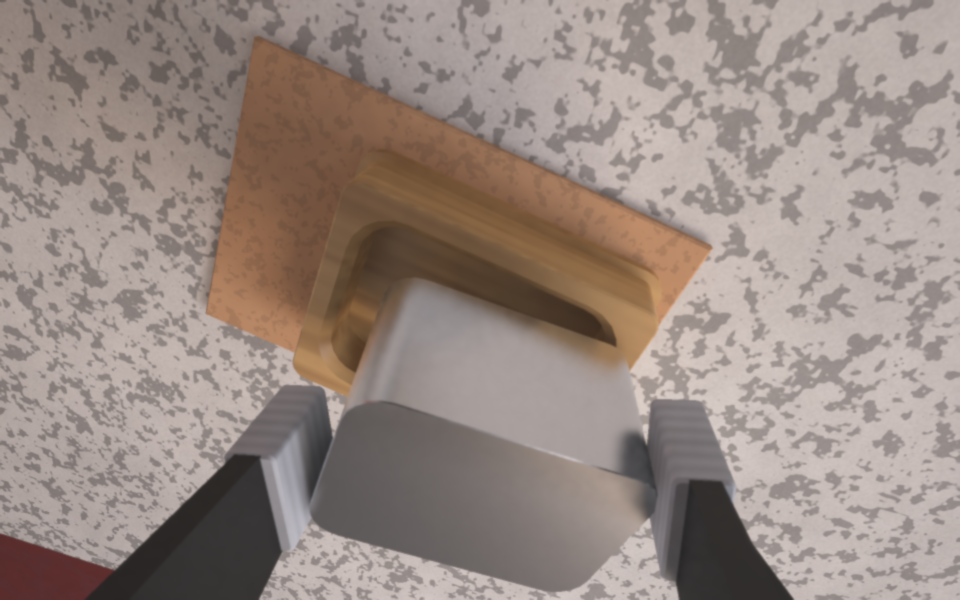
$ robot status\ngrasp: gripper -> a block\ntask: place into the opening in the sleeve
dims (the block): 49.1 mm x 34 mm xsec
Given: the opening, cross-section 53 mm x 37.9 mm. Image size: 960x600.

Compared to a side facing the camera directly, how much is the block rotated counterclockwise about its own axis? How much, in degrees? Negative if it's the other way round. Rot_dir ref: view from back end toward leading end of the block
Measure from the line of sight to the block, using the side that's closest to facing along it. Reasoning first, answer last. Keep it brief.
Across its leading end, its midline runs from (368, 336) to (597, 411)
Square to the camera, that would run from (365, 366) to (610, 384)
So it's rolled about 18° clockwise
Final answer: -18

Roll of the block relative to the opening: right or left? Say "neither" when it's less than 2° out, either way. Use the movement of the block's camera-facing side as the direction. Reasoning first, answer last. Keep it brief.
Across its leading end, its midline runs from (368, 336) to (597, 411)
Matched to the opening, that would run from (369, 335) to (596, 412)
So it's rolled about 0°
Final answer: neither

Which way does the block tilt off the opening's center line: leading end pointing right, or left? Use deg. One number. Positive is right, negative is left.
-7

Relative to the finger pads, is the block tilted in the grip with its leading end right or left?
left

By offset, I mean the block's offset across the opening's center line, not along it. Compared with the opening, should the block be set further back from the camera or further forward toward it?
Further forward

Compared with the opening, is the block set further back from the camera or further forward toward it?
Further back

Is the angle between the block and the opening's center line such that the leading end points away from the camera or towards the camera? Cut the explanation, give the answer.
towards

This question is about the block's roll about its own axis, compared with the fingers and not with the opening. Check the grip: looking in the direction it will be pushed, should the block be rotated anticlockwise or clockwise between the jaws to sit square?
It should be rotated anticlockwise between the jaws.

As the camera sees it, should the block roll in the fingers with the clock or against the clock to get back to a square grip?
against the clock

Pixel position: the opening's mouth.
(460, 348)

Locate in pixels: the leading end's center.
(487, 375)

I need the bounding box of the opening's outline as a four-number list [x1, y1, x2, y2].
[319, 216, 621, 458]

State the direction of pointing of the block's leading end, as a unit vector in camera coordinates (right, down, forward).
[0.06, -0.57, 0.82]

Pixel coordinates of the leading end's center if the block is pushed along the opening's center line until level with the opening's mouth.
(490, 363)

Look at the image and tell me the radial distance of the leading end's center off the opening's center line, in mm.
7.0
